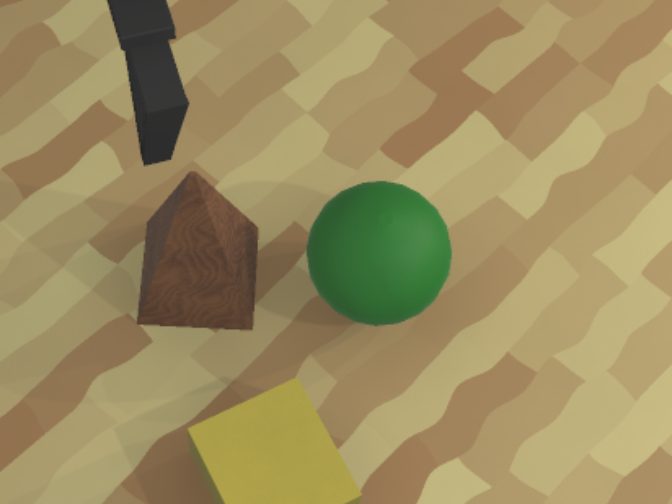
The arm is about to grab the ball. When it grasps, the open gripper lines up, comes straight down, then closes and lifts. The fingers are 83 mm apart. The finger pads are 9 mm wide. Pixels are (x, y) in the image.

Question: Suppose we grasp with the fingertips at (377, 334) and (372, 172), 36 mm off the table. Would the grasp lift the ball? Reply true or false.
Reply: true
